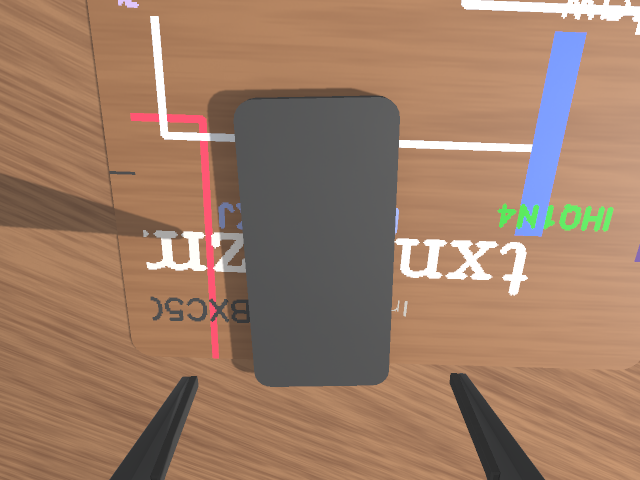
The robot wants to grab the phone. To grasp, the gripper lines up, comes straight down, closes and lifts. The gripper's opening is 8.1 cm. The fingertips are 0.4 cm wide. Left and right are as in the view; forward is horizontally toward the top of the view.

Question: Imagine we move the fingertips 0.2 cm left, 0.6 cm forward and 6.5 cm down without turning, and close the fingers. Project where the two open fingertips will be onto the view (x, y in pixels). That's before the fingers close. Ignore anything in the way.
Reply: [227, 275] and [409, 272]

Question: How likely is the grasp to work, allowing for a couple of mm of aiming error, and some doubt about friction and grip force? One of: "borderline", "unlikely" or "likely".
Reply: borderline

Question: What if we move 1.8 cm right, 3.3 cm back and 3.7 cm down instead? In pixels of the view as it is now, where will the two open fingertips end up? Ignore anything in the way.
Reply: [269, 388] and [462, 385]

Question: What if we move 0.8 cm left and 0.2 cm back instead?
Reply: [175, 385] and [425, 382]
